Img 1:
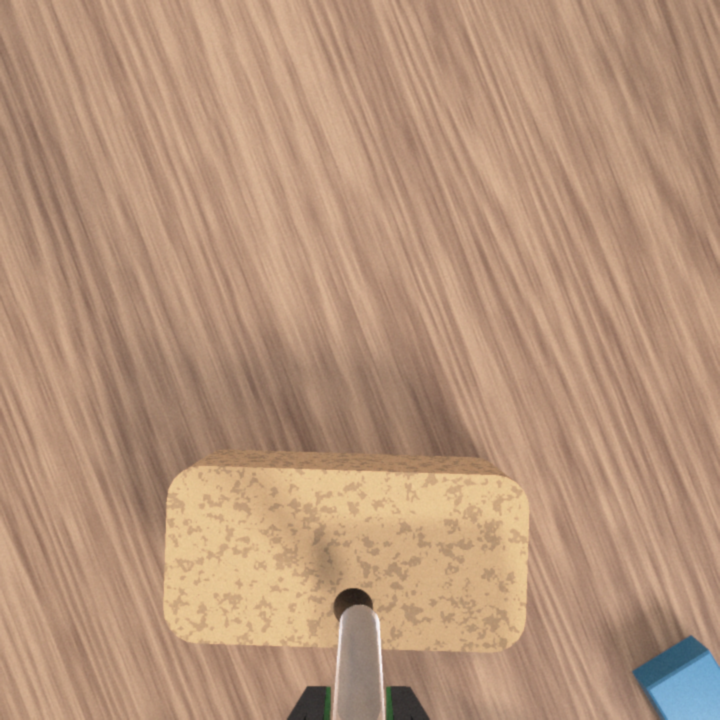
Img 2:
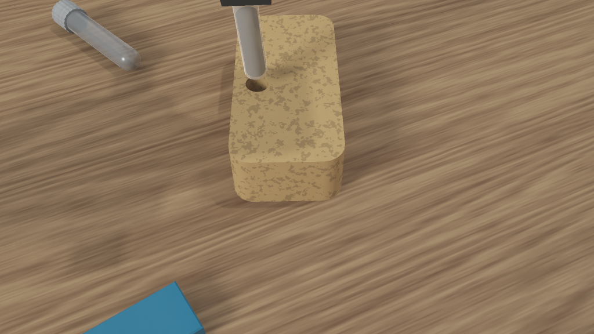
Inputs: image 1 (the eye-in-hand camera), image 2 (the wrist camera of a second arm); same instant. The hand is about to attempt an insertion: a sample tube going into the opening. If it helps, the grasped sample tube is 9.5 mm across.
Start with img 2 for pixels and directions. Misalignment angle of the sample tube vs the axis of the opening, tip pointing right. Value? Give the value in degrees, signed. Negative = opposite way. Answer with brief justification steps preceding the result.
Tip at (256, 72)
30 mm back along its center line: (246, 11)
If it were straight, that would be at (251, 11)
The difference has a component of 5.0 px left
At about 2.68 px/mm, that's 5.0 / 2.68 = 1.9 mm
Its back end leans asin(1.9 / 30) = 4° that way, so its tip points right
Final answer: 4

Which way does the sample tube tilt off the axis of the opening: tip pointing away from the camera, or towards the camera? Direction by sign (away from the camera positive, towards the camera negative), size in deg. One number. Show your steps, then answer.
If it were straight, the sample tube would be seen about 49° from end-on
It's seen about 50° from end-on
Its back end leans 50 - 49 = 1° away from the camera, so its tip points towards the camera
Final answer: -1
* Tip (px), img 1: (359, 621)
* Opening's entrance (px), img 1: (353, 607)
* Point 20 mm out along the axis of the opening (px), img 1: (352, 649)
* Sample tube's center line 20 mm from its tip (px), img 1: (359, 675)
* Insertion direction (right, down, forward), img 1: [0.00, 0.00, 1.00]
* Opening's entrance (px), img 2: (257, 83)
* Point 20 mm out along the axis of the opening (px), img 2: (254, 46)
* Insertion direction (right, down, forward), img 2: [0.01, 0.63, 0.77]
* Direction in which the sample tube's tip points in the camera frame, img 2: [0.07, 0.63, 0.77]
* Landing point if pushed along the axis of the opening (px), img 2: (257, 86)
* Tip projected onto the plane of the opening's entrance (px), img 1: (359, 607)
